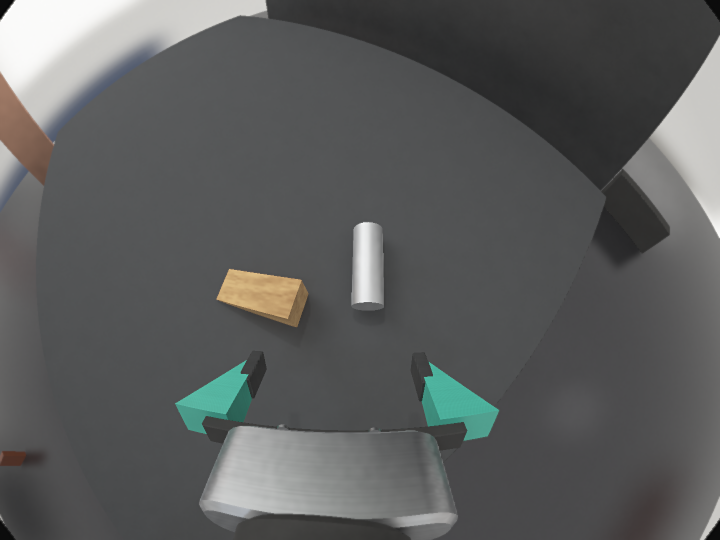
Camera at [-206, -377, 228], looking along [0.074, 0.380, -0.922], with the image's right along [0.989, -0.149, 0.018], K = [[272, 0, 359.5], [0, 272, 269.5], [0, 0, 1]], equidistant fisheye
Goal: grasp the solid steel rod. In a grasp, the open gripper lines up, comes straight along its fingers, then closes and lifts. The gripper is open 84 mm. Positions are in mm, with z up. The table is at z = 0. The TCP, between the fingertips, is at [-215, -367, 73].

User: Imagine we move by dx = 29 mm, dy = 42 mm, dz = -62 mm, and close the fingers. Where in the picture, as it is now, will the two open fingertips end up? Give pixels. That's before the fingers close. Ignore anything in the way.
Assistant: [319, 311] and [420, 310]

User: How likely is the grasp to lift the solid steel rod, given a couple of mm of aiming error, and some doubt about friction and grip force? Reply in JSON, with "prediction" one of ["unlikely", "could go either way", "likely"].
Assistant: {"prediction": "could go either way"}
